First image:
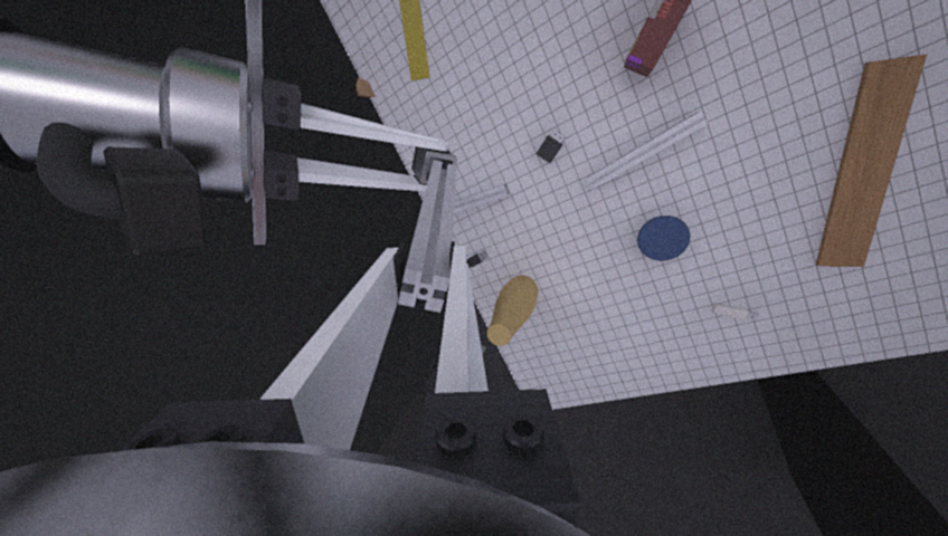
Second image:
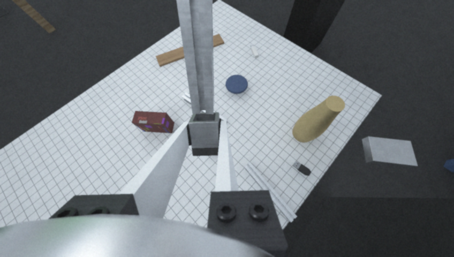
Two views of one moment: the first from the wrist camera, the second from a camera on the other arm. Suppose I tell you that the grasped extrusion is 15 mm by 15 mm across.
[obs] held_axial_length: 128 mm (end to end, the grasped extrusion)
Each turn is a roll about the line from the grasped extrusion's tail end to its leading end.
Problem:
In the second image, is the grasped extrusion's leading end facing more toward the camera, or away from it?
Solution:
Away

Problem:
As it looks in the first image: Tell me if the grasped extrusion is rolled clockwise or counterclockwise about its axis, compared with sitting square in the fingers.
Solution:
Clockwise

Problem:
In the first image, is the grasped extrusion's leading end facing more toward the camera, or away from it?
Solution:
Away
